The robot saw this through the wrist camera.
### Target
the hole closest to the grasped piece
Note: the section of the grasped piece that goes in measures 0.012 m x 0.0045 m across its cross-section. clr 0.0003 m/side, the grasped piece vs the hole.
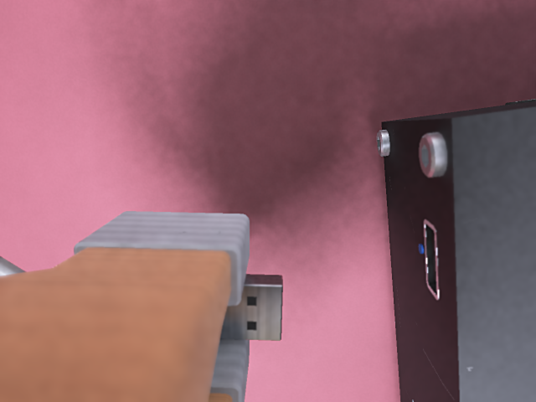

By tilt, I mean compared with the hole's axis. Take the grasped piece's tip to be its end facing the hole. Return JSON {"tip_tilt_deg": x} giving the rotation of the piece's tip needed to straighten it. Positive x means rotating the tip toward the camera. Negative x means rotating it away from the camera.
{"tip_tilt_deg": 9}
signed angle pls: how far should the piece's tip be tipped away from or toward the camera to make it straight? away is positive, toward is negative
-9°
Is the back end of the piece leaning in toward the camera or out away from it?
toward
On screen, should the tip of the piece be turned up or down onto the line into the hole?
up
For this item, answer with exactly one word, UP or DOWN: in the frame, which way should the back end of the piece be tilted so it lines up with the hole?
DOWN
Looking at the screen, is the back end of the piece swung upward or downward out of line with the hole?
upward
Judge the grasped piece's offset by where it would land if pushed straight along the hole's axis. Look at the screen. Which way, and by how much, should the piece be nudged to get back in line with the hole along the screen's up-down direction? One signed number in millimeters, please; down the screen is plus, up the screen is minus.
-7 mm
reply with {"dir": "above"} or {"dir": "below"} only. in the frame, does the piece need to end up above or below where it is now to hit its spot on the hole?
{"dir": "above"}
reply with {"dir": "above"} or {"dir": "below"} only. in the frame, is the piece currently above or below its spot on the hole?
{"dir": "below"}
